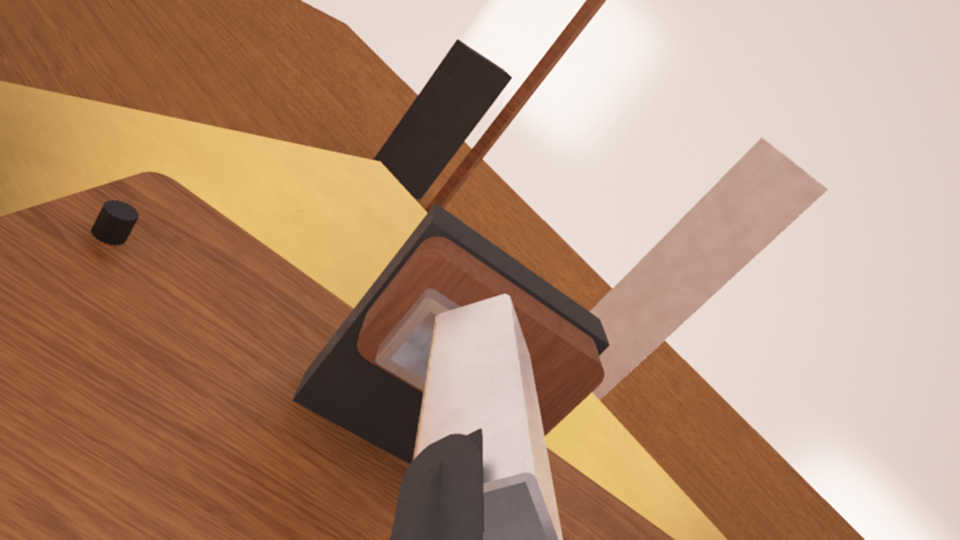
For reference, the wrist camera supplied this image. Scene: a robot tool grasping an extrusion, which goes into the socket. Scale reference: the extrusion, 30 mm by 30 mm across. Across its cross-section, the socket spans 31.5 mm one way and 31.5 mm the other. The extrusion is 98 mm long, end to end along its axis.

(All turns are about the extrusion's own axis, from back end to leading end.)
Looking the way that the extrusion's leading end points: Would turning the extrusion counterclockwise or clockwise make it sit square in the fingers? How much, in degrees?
counterclockwise, 14°

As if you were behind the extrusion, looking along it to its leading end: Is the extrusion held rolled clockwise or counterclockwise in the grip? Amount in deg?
clockwise, 14°

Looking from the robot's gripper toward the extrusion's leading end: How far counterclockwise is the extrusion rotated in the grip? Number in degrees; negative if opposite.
-14
